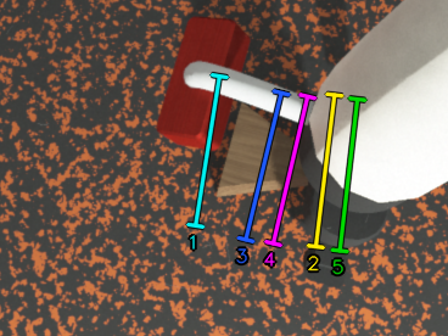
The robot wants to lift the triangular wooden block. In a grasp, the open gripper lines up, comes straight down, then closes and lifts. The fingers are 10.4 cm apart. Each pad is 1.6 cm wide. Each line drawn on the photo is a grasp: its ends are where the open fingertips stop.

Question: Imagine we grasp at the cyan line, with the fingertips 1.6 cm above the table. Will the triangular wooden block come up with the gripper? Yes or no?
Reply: No
